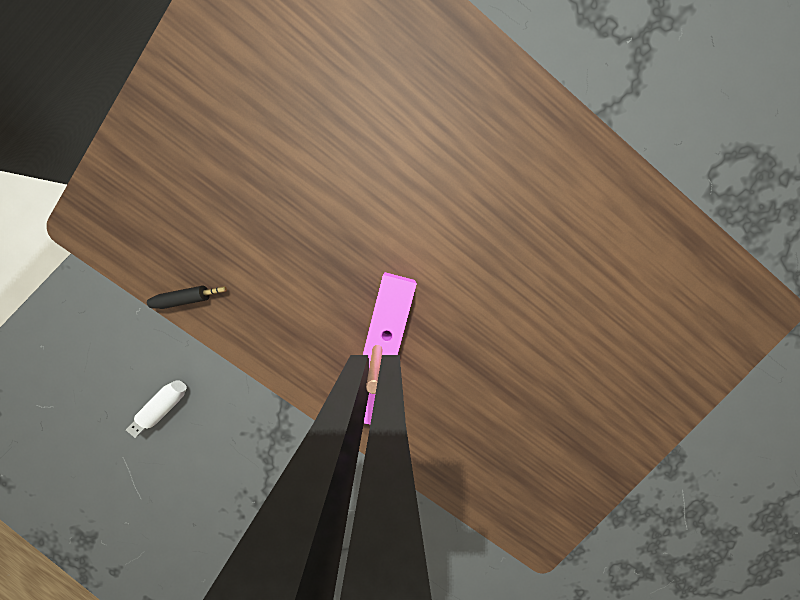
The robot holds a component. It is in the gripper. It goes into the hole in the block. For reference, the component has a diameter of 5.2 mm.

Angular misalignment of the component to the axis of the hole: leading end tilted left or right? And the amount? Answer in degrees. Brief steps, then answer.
Leading end at [377, 349]
30 mm back along its center line: [374, 375]
If it were straight, that would be at [371, 374]
The difference has a component of 3.3 px right
At about 2.59 px/mm, that's 3.3 / 2.59 = 1.3 mm
Its back end leans asin(1.3 / 30) = 2° that way, so its leading end points left
Answer: 2° left

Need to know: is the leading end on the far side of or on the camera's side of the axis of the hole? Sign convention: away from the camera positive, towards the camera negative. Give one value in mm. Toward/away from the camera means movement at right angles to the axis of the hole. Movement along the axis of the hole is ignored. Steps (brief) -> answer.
Leading end at [377, 349], hole at [386, 336]
Gap along the axis ≈ 30.0 mm
Pushed straight in, it lands at [381, 333]
Its miss has a component of 1.8 px towards the camera
Scale that way ≈ 1.65 px/mm
Offset = 1.8 / 1.65 = 1.1 mm
Answer: -1.1

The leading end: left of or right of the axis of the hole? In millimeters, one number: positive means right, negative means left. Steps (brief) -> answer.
Leading end at [377, 349], hole at [386, 336]
Gap along the axis ≈ 30.0 mm
Pushed straight in, it lands at [381, 333]
Its miss has a component of 6.0 px left
Scale that way ≈ 1.71 px/mm
Offset = 6.0 / 1.71 = 3.5 mm
Answer: -3.5

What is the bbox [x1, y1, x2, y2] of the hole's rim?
[381, 330, 392, 341]

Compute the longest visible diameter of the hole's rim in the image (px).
11

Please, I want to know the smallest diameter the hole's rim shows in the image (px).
10

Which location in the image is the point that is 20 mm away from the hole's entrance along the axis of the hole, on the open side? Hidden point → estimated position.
[385, 346]

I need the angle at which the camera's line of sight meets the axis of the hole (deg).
16

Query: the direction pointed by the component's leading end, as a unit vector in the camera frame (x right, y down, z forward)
[-0.04, -0.17, 0.98]

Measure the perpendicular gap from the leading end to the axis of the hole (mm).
3.7
